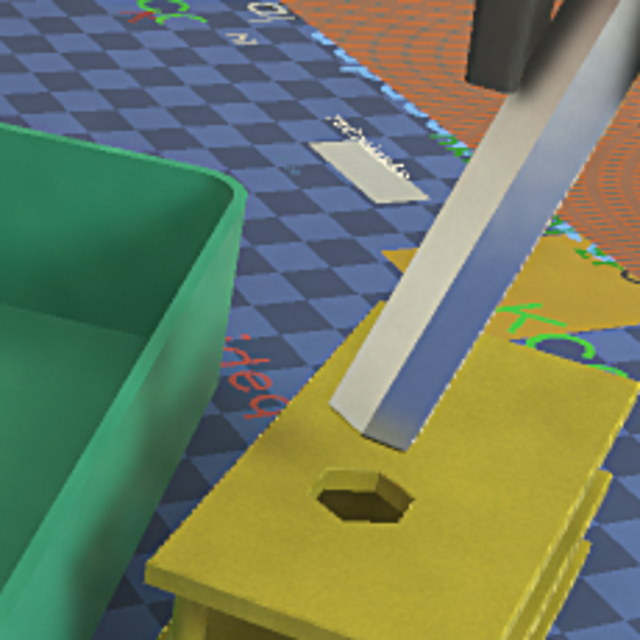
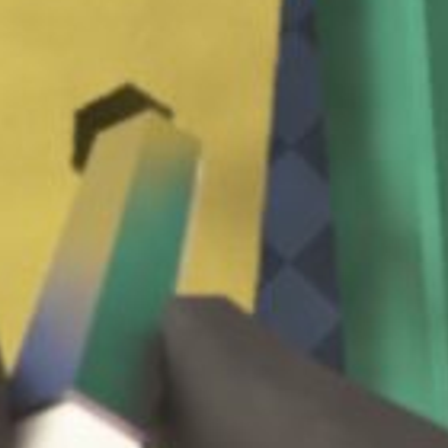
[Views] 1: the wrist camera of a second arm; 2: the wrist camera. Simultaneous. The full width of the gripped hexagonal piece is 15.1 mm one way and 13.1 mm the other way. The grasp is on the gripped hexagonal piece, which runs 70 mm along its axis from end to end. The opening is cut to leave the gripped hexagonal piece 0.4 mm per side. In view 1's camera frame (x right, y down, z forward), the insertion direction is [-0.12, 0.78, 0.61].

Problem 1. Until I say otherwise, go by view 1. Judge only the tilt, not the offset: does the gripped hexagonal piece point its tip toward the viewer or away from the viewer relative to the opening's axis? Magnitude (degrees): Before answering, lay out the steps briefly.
If it were straight, the gripped hexagonal piece would be seen about 61° from end-on
It's seen about 72° from end-on
Its back end leans 72 - 61 = 11° away from the viewer, so its tip points toward the viewer
Answer: 11° toward

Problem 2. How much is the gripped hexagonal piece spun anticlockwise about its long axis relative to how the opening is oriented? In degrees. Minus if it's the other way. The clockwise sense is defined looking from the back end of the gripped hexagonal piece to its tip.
2

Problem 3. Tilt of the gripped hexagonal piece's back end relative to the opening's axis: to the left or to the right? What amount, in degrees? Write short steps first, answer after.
Tip at (370, 425)
50 mm back along its center line: (558, 111)
If it were straight, that would be at (444, 87)
The difference has a component of 119.3 px to the right
At about 7.77 px/mm, that's 119.3 / 7.77 = 15.4 mm
Its back end leans asin(15.4 / 50) = 18° that way, so its tip points to the left
Answer: 18° right

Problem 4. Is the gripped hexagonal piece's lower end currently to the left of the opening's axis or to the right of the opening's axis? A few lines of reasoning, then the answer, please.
Tip at (370, 425), opening at (361, 495)
Gap along the axis ≈ 11.0 mm
Pushed straight in, it lands at (357, 489)
Its miss has a component of 5.9 px to the left
Scale that way ≈ 6.8 px/mm
Offset = 5.9 / 6.8 = 0.9 mm
Answer: left
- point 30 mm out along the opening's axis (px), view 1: (401, 311)
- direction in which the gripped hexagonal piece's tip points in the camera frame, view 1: [-0.45, 0.77, 0.46]
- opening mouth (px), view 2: (125, 142)
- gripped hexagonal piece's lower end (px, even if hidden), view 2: (149, 163)
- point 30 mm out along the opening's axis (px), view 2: (171, 178)
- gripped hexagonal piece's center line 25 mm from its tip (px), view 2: (127, 246)
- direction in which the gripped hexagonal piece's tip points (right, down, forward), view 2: [0.27, -0.40, 0.88]
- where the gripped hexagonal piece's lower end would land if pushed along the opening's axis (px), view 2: (133, 150)

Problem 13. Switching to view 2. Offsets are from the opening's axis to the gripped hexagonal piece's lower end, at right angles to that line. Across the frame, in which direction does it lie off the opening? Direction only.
right

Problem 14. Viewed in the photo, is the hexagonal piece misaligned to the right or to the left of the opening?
Right
